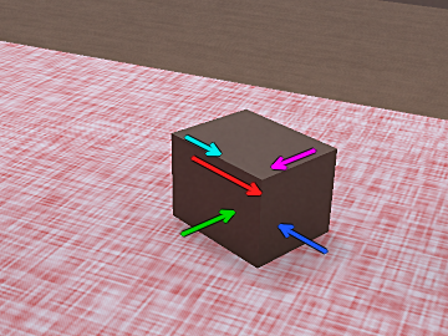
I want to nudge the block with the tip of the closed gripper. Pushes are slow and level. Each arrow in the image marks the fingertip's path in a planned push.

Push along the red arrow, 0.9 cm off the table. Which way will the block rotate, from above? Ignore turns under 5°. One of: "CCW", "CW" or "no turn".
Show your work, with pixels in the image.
The push goes from [193, 158] to [259, 193].
In the image, it goes mostly right.
The center of mass is at [251, 183]. Projected to the push's height, it's at [250, 208].
The push's line passes above the center of mass.
Pushing right, above the center of mass, turns it clockwise.
Answer: CW
